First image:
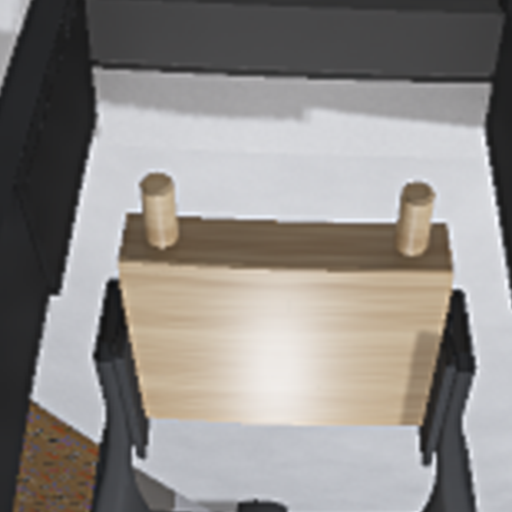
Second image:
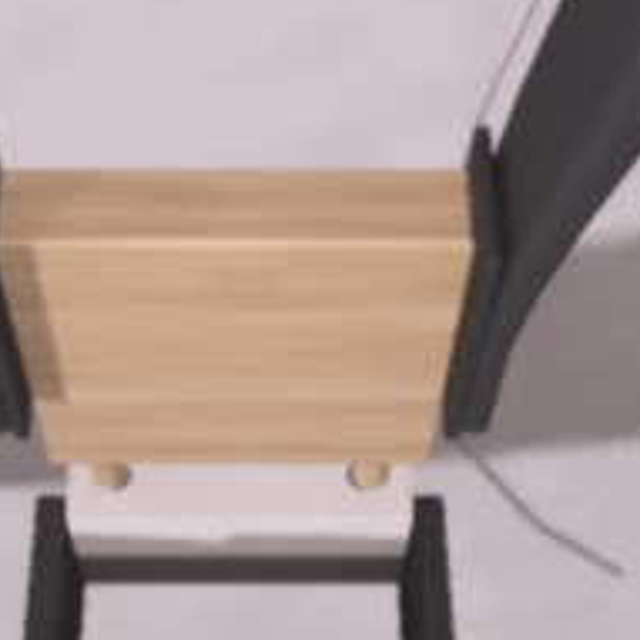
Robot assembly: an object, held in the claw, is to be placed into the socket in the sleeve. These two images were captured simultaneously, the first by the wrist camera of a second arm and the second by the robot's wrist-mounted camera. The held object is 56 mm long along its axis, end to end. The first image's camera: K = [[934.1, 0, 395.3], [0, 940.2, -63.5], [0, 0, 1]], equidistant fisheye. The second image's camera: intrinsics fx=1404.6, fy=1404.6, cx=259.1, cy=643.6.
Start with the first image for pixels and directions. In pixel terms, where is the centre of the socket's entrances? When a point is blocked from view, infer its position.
(290, 120)

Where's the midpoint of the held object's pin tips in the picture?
(287, 187)

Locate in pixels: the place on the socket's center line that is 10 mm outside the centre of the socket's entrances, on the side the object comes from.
(289, 172)

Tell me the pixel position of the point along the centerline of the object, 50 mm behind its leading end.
(284, 384)

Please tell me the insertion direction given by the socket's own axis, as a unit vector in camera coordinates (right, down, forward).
[0.09, -0.87, -0.49]

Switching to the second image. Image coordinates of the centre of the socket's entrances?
(239, 475)

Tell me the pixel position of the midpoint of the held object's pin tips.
(240, 476)

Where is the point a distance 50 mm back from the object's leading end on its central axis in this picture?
(234, 243)

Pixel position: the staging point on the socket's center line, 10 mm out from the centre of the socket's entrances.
(238, 439)

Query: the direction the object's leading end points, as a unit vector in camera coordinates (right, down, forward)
[0.00, 0.39, 0.92]

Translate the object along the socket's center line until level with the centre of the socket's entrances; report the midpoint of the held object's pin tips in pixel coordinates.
(240, 504)

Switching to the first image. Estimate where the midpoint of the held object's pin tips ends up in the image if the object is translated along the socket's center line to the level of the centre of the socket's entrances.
(288, 144)

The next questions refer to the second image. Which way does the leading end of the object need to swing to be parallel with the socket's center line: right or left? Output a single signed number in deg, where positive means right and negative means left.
0

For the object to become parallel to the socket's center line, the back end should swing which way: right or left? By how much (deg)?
0°

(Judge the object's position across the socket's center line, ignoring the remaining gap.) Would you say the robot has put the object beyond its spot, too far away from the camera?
No

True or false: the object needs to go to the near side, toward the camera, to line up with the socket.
False
